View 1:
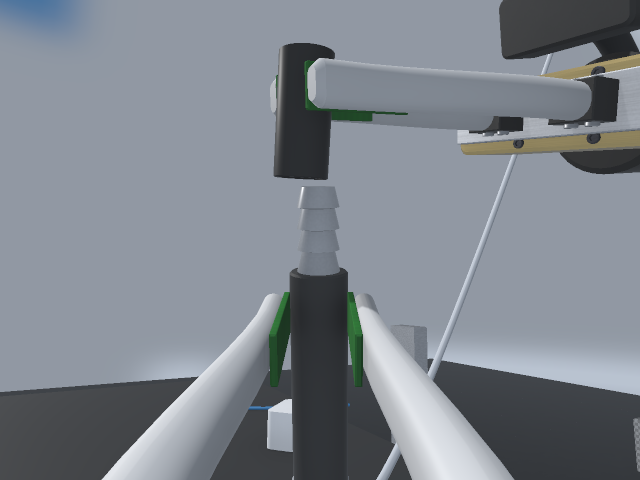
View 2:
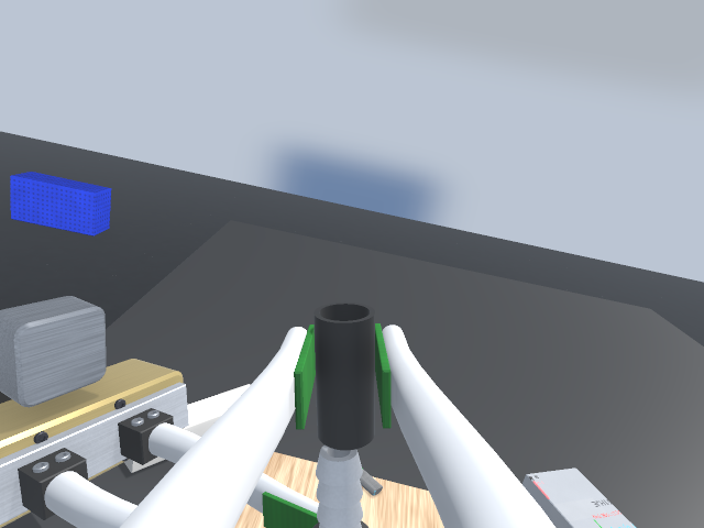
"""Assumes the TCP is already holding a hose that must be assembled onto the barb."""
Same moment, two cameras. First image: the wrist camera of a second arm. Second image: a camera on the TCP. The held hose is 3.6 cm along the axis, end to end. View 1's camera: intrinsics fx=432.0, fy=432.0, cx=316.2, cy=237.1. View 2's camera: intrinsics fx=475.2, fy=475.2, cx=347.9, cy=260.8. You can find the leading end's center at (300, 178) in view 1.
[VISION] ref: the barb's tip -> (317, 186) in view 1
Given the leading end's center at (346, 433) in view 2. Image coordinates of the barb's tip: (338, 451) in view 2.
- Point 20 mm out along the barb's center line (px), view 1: (317, 118)
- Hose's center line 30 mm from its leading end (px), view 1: (305, 75)
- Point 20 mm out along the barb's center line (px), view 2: (337, 382)
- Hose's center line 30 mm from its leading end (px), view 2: (344, 334)
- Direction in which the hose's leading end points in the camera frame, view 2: [0.01, 0.97, 0.23]
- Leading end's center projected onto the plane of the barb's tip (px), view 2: (346, 441)
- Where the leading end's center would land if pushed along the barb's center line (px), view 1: (300, 186)

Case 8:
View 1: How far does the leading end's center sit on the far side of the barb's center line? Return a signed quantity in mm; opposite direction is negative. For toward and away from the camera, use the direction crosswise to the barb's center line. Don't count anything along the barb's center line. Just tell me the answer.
-0.6

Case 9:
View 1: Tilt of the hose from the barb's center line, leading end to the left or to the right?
Left

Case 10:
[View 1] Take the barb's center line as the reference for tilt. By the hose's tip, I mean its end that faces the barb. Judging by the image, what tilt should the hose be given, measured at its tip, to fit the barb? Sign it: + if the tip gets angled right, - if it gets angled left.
4°

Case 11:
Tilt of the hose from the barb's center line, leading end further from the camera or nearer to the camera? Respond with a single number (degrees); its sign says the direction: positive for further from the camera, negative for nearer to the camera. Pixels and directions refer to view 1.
-2
